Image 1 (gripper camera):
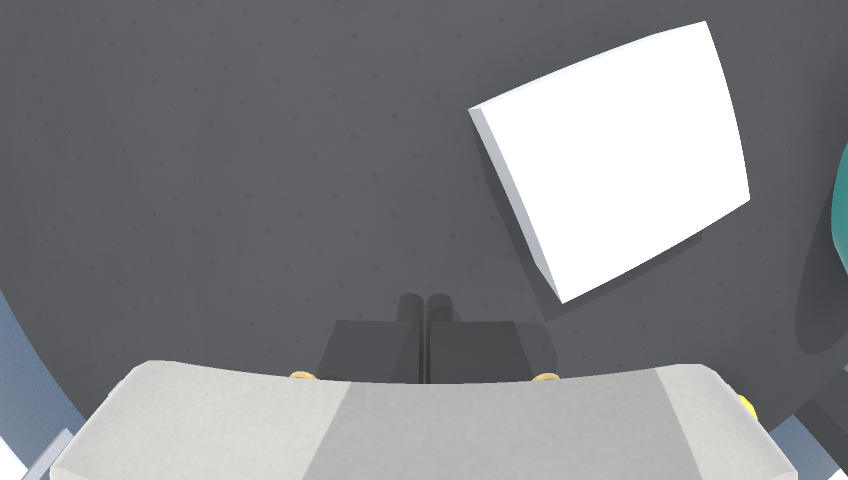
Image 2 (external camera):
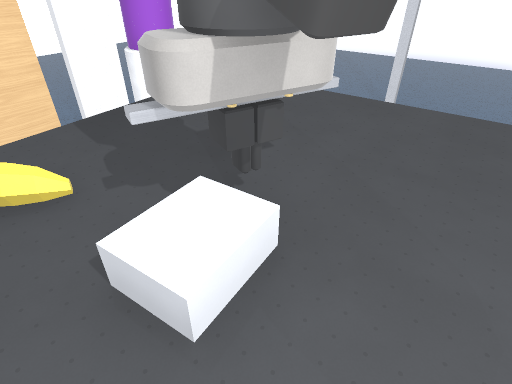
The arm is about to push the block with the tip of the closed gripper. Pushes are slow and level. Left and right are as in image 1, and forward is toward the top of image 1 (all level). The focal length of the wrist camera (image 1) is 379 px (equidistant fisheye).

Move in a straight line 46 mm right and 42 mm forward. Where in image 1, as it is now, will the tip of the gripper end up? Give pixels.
(611, 164)

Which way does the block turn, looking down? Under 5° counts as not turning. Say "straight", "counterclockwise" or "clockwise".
straight

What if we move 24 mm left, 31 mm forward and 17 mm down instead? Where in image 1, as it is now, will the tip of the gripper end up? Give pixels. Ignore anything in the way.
(339, 191)

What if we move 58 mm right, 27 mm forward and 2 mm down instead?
(637, 222)
